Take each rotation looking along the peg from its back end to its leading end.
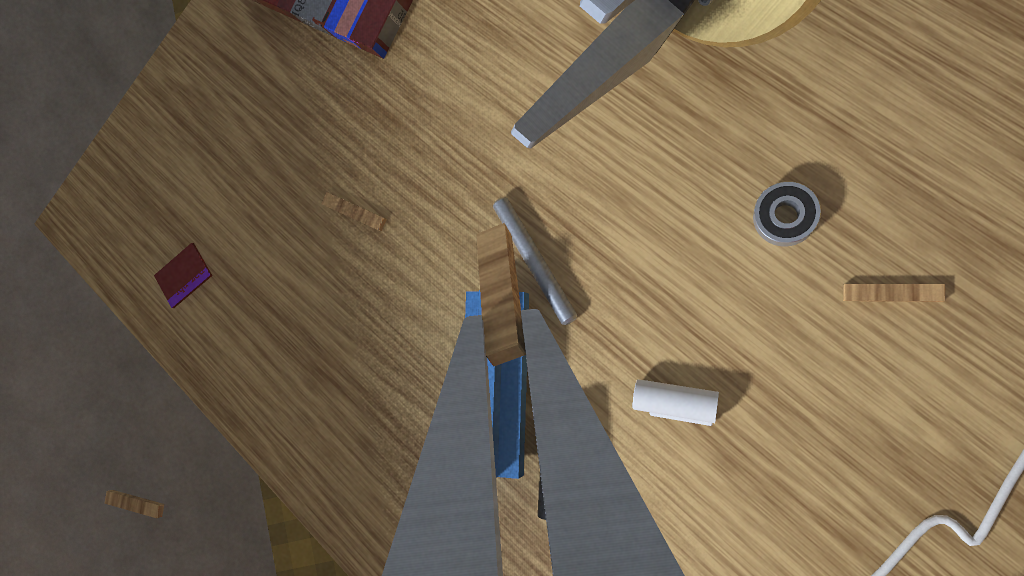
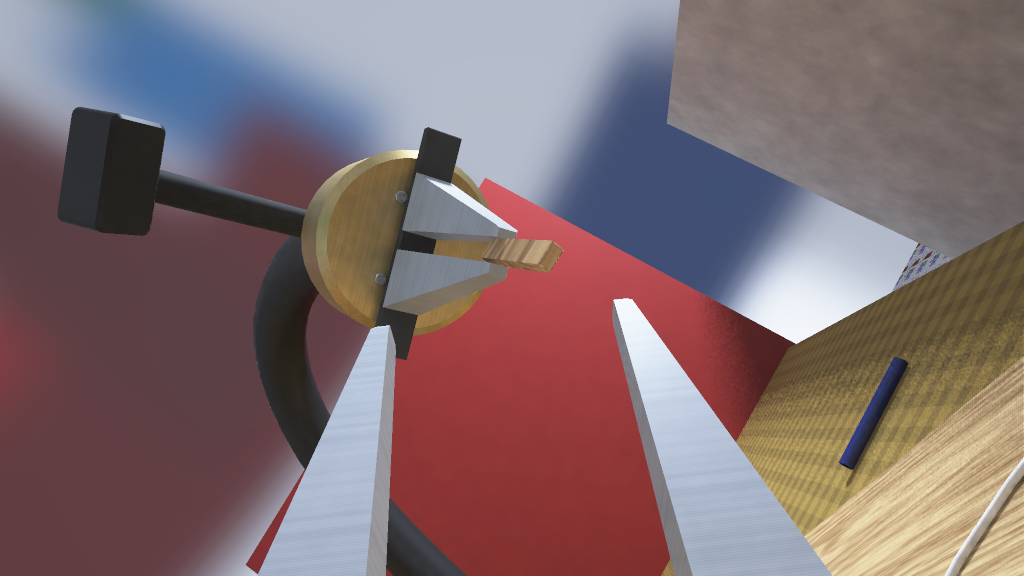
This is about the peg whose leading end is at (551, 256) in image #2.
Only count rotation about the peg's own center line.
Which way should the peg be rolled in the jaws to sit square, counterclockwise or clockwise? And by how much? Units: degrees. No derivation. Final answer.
Clockwise, 20°
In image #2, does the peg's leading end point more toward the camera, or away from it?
Toward
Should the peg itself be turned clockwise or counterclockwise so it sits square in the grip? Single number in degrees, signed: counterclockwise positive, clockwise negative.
-20
